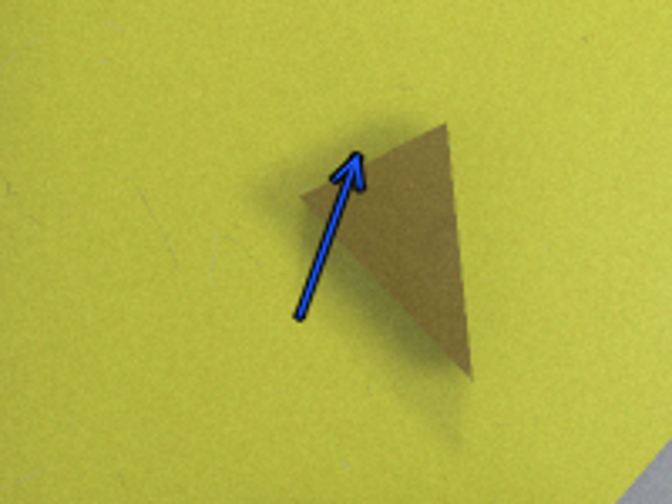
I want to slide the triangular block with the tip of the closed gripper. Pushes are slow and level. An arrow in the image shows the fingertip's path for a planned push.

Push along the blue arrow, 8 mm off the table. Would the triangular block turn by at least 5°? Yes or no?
Yes

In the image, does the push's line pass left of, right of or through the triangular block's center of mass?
Left of it

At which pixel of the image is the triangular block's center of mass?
(406, 237)

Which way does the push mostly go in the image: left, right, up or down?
up
